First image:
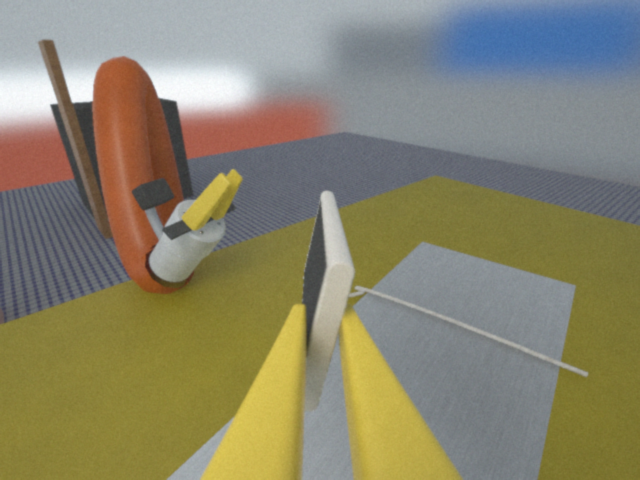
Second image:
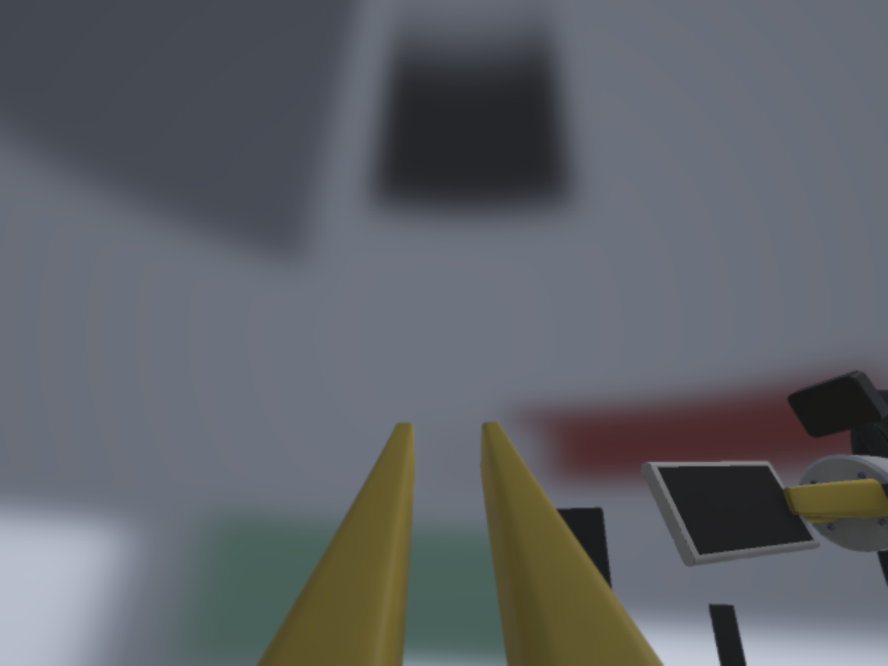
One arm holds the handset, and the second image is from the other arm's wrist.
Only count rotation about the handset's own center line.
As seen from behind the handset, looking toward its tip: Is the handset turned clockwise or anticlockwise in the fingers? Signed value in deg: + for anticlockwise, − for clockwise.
-12.8
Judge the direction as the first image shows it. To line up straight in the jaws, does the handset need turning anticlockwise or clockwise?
Anticlockwise
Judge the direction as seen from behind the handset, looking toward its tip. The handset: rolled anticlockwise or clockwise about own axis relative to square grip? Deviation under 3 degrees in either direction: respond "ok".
Clockwise
